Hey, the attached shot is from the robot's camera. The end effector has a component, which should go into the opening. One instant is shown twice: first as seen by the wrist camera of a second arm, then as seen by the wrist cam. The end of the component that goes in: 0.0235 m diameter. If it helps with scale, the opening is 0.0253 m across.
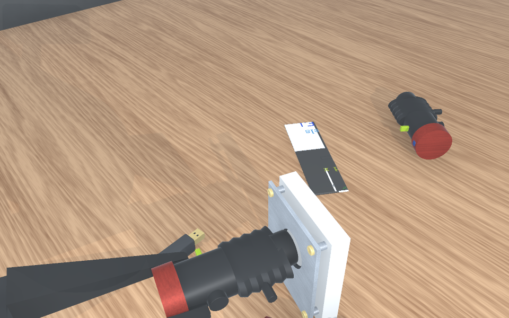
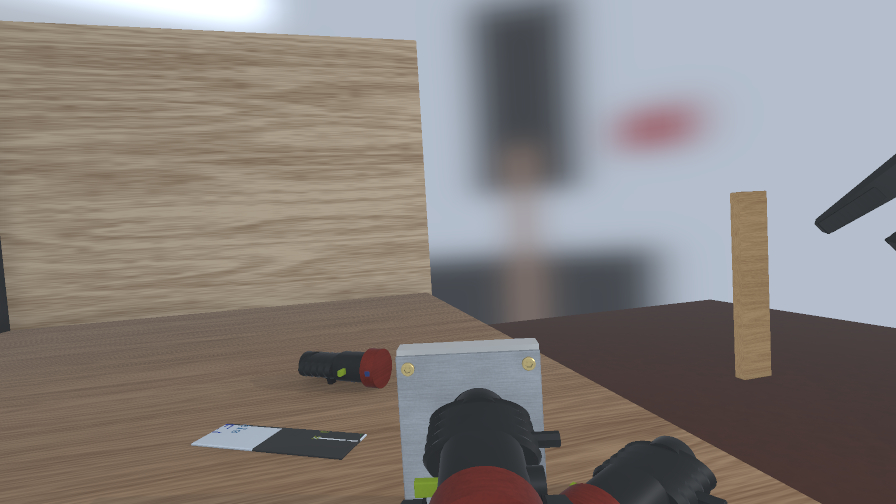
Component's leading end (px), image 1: (290, 246)
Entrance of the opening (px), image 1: (291, 248)
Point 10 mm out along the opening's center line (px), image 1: (277, 253)
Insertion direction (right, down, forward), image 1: [0.92, -0.26, 0.31]
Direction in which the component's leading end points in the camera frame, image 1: [0.91, -0.30, 0.28]
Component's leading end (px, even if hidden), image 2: (478, 411)
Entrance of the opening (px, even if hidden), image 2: (478, 417)
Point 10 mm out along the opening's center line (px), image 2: (479, 426)
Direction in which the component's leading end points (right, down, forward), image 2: [0.04, -0.10, 0.99]
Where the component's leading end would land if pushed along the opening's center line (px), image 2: (478, 410)
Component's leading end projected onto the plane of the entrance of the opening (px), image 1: (292, 245)

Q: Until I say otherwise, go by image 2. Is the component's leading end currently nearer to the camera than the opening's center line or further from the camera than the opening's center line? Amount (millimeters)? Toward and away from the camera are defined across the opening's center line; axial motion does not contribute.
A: 3.2 mm nearer

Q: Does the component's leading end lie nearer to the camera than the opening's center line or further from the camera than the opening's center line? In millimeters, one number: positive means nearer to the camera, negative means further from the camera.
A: 3.2

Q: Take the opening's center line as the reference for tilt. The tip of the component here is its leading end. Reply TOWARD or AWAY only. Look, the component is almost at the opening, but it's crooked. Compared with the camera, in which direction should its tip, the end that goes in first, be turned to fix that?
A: AWAY

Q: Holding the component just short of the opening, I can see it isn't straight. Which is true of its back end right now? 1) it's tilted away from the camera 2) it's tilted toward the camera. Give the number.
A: 1

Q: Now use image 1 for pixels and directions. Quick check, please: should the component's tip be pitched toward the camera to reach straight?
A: No

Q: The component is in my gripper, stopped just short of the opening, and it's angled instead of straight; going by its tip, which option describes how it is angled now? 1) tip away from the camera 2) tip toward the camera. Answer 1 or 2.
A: 2
